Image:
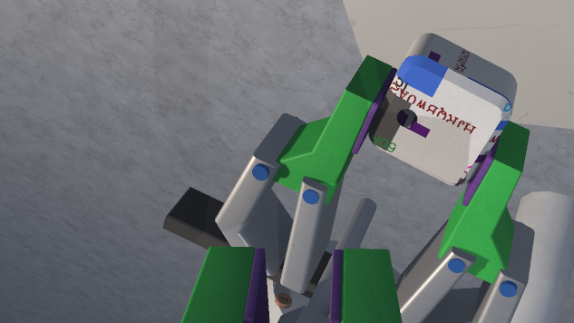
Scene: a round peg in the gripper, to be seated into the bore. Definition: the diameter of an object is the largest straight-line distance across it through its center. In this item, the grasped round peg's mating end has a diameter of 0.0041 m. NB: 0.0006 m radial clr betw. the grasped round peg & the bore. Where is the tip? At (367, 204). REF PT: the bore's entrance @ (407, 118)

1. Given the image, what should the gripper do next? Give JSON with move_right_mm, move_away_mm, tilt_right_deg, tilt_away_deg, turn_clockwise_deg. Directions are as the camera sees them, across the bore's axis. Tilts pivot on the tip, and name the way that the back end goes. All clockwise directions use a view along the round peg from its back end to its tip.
{"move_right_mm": 0.0, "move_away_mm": 0.1, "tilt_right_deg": 0, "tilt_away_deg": 0, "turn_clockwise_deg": 0}

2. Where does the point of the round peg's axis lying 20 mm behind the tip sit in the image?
(340, 262)

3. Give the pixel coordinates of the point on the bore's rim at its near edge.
(410, 109)

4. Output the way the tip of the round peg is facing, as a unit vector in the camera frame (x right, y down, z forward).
[0.27, -0.50, 0.82]

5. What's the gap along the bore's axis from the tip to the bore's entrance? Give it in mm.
40 mm

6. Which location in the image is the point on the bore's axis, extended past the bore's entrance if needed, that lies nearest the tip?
(367, 205)

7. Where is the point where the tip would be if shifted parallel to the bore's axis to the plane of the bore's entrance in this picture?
(407, 118)
